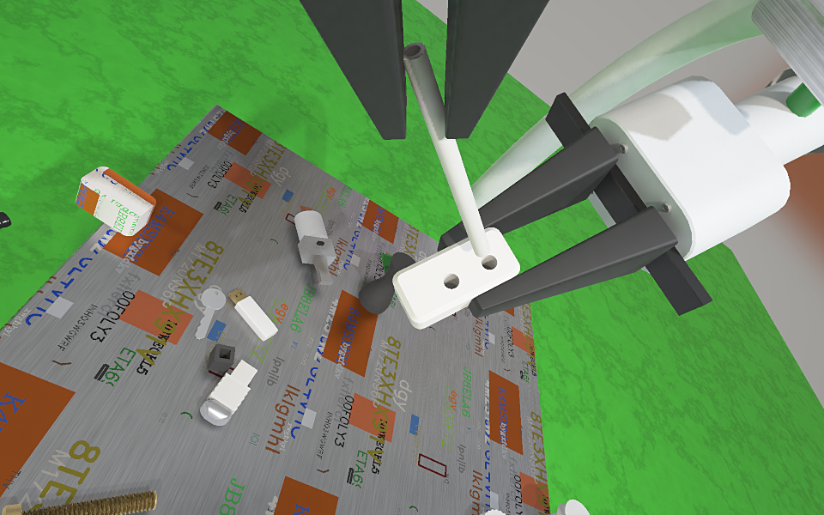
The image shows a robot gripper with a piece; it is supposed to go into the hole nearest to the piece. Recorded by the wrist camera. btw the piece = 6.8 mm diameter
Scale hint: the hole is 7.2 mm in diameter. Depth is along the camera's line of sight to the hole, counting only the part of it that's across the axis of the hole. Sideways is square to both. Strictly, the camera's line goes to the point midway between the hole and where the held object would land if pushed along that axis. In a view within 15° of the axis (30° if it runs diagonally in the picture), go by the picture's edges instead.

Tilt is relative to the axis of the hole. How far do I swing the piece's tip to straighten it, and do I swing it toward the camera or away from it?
7.5°, away from the camera
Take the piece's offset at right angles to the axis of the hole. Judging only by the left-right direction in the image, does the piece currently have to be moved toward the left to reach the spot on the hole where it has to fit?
No
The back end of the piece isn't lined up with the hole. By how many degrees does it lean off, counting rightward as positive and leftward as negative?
-19.6°
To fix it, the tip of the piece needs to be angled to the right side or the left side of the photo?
It needs to be angled to the left side.
